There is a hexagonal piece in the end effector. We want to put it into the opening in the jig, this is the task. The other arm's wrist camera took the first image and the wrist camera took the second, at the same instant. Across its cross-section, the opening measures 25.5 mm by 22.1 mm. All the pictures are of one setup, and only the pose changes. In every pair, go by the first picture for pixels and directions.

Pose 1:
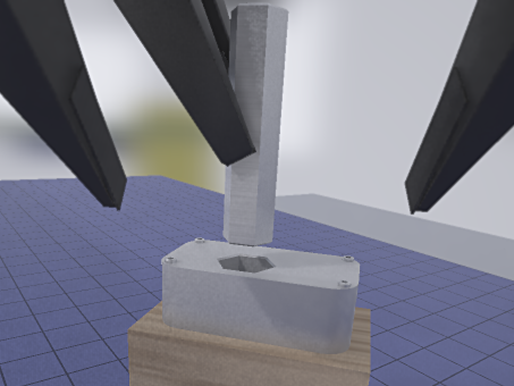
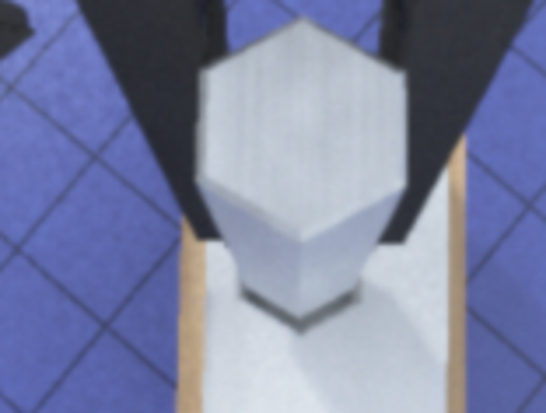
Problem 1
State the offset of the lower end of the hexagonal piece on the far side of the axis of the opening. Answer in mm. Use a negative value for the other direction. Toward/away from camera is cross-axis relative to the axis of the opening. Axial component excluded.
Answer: 0.0
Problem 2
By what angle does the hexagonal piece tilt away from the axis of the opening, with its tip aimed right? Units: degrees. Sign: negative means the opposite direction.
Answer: 0
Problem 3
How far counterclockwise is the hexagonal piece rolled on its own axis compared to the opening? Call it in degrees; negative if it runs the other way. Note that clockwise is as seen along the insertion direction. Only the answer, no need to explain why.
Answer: 0
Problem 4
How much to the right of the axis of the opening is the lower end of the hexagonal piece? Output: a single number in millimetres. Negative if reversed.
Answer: 0.0

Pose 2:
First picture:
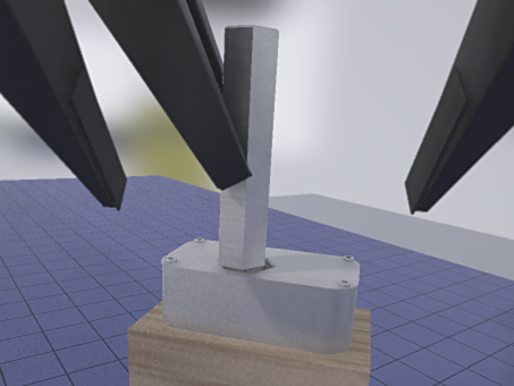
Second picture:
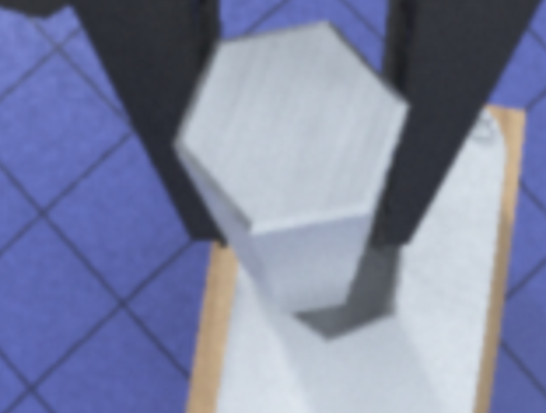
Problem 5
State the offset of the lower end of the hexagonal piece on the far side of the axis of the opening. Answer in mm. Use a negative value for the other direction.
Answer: -5.8
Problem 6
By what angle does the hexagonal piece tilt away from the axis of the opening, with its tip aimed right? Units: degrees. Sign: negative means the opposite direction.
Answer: 0
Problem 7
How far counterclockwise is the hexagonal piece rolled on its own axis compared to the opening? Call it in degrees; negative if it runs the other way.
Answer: -11
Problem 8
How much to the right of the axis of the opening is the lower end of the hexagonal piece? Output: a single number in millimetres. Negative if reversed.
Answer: -2.2

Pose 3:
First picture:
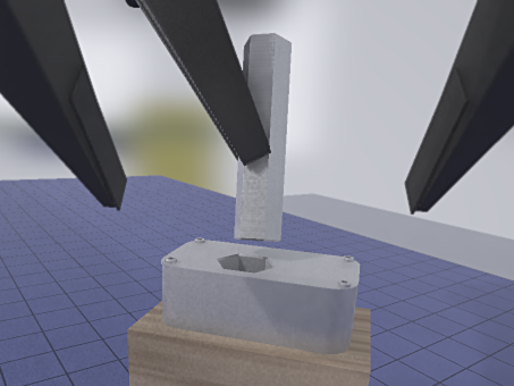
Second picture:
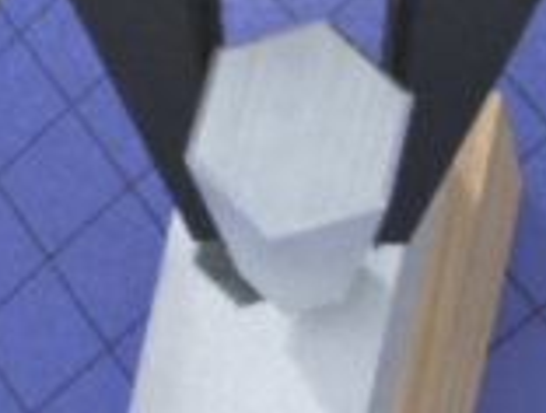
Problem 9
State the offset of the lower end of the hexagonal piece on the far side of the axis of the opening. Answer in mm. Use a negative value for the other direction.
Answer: 10.6
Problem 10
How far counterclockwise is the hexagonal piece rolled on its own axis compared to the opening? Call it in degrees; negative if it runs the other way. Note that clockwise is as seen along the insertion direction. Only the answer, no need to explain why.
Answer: -1
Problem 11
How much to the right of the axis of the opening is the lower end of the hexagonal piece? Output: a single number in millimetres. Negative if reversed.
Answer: 4.3

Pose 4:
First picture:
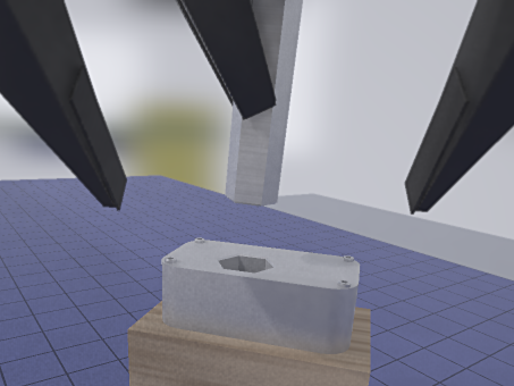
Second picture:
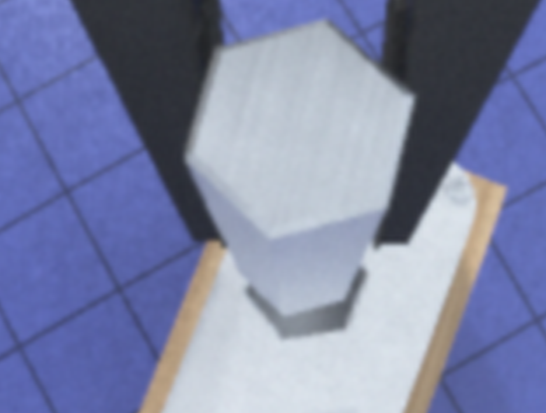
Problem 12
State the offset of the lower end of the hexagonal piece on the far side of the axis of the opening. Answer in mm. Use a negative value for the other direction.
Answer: -2.1
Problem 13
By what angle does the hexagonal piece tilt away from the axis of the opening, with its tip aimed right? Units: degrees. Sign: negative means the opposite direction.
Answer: -3
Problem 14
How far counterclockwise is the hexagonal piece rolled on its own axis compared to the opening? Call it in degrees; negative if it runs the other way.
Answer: 7
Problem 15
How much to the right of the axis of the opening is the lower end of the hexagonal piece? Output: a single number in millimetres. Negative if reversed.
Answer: 0.6

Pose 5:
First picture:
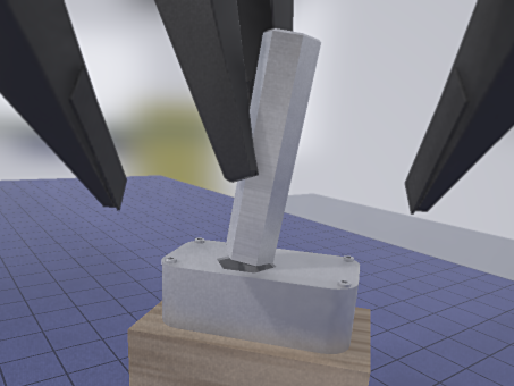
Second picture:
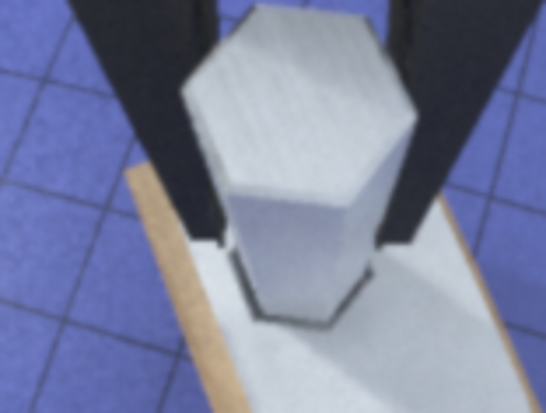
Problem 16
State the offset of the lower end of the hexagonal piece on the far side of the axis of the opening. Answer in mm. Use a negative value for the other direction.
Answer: -0.2
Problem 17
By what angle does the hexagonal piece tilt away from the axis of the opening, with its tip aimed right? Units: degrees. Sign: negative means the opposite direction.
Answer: -8
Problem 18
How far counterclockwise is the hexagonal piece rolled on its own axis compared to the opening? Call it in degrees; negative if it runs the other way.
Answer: 1
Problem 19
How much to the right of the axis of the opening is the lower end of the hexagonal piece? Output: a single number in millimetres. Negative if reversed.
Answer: 1.0
